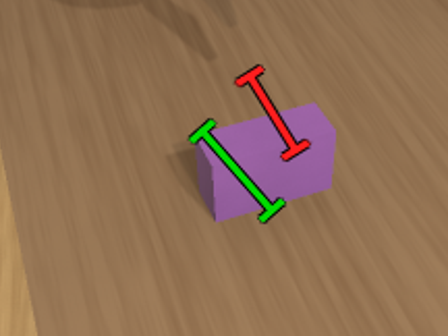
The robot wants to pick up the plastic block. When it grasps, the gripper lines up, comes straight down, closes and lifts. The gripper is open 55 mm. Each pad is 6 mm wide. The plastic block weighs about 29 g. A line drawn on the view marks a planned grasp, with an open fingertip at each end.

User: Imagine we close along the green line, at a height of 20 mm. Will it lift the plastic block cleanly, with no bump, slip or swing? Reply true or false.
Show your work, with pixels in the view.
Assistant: Open fingertips: (202, 131) and (271, 210)
Way in: clear.
The fingers overlap it by 10 mm from their tips.
Width at the pads: 20 mm
Once gripped, the pads press on it head-on.
Weight: about 29 g
Center of mass: (265, 162), 16 mm horizontally from the middle of where it's gripped
The pads can hold that.
Answer: true
